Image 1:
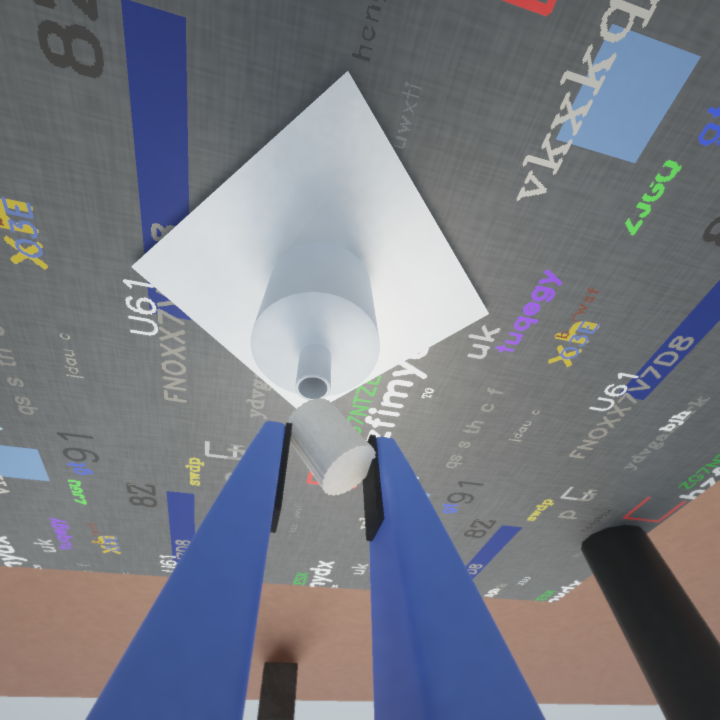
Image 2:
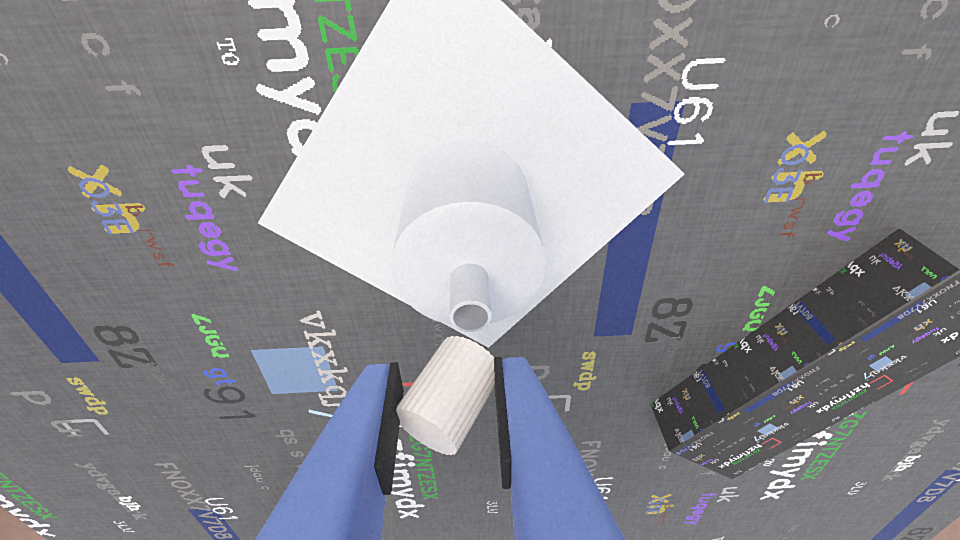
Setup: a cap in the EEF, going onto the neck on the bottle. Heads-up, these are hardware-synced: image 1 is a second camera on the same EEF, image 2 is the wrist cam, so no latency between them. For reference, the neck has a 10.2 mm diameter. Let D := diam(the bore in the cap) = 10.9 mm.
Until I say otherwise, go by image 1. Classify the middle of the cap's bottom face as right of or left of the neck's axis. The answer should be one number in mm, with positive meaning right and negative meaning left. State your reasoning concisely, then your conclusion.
Leading end at (310, 421), neck at (312, 388)
Gap along the axis ≈ 12.9 mm
Pushed straight on, it lands at (313, 387)
Its miss has a component of 0.2 px right
Scale that way ≈ 3.51 px/mm
Offset = 0.2 / 3.51 = 0.1 mm
So: +0.1
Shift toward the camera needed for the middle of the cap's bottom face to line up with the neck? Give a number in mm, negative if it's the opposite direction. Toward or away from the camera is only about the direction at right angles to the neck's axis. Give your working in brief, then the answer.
Image 1: leading end at (310, 421), neck at (312, 388)
Image 2: leading end at (471, 358), neck at (470, 317)
Let g be the gap along the axis, d the offset away from image 1's camera, and s the offset to the right in image 1
s ≈ 0.1 mm
In image 1 it looks 8.4 mm out along the axis: 0.67 g + 0.74 d = 8.4
In image 2 it looks 9.0 mm out along the axis: 0.68 g - 0.73 d + 0.1 s = 9.0
Solving: g = 12.9 mm, d = -0.3 mm
So: -0.3
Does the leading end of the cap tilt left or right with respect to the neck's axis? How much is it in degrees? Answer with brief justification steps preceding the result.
Leading end at (310, 421)
10 mm back along its center line: (330, 446)
If it were straight, that would be at (307, 452)
The difference has a component of 22.0 px right
At about 4.19 px/mm, that's 22.0 / 4.19 = 5.3 mm
Its rear end leans asin(5.3 / 10) = 32° that way, so its leading end points left
So: 32 degrees left
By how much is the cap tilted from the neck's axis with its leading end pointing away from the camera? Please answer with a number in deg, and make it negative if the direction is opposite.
+6
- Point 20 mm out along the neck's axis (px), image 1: (308, 443)
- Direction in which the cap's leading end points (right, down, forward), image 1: [-0.56, -0.48, 0.67]
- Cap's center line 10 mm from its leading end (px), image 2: (447, 396)
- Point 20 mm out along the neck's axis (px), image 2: (472, 384)
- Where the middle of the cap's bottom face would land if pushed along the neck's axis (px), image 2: (470, 318)
